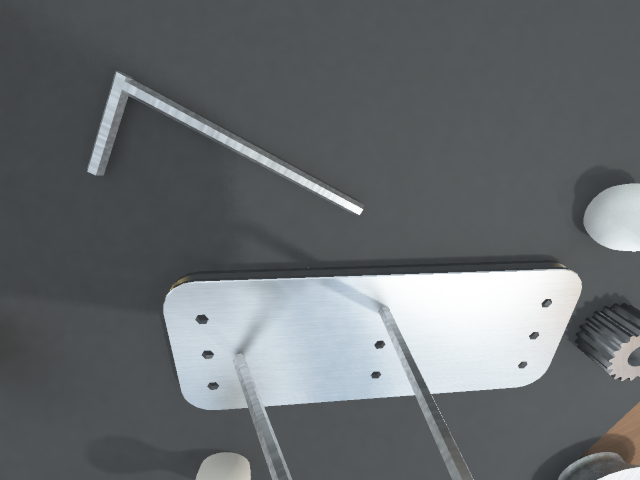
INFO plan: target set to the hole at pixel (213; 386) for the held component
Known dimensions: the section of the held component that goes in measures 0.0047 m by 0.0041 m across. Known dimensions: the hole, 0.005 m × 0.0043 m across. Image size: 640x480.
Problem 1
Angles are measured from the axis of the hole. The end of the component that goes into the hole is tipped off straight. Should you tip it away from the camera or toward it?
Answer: toward

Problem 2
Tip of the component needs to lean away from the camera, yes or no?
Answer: No

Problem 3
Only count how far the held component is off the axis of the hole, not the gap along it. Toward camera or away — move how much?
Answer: 18.0 mm away from the camera.

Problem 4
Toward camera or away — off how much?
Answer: 18.0 mm toward the camera.

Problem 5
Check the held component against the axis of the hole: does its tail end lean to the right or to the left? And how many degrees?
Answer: Right, 19.5°

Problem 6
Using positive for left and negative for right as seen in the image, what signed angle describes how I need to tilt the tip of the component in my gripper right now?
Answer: -19.5°

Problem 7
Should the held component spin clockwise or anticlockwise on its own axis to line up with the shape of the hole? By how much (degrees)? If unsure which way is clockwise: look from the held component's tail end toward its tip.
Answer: Hard to tell from this view: somewhere between 22.0° clockwise and 7.0° anticlockwise. A closer look or another angle would help.

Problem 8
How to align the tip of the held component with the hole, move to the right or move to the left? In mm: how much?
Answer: Left, 7.4 mm
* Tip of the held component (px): (238, 357)
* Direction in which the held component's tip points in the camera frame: [-0.45, -0.33, 0.83]
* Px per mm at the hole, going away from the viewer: 1.7
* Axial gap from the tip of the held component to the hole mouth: 0.9 mm
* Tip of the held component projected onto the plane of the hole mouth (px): (238, 356)
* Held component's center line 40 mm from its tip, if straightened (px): (218, 465)
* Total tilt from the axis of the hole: 21.2°
